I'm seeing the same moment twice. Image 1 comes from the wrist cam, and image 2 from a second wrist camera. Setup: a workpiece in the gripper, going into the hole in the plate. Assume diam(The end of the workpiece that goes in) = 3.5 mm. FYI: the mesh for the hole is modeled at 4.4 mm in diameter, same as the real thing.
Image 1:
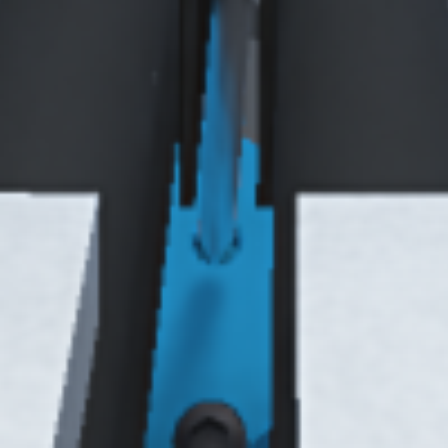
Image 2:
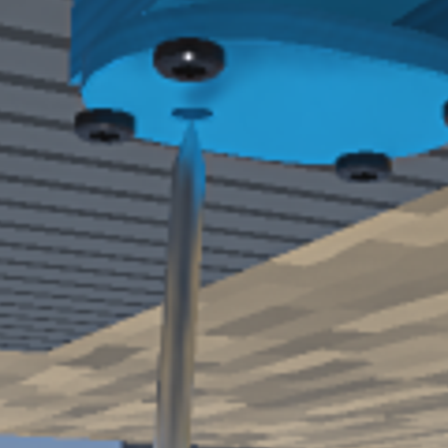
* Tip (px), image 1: (214, 262)
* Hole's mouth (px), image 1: (216, 240)
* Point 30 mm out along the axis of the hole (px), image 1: (212, 50)
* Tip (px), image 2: (192, 120)
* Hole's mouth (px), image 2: (192, 115)
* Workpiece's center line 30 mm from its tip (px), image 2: (173, 418)
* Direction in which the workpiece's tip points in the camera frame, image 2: [0.05, -0.97, 0.24]
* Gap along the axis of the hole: 1.6 mm
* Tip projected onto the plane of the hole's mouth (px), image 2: (192, 106)
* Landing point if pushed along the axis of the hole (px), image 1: (214, 271)
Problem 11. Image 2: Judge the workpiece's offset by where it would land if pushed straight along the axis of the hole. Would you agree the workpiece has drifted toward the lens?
Yes
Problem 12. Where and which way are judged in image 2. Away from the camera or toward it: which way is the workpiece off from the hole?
toward
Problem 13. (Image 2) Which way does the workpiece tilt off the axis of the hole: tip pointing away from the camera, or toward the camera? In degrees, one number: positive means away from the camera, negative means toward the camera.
-2
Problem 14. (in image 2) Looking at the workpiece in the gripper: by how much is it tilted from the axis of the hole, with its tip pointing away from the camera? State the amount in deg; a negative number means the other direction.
-2
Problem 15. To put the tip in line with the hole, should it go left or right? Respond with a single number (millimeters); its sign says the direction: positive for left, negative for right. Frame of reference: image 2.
0.0
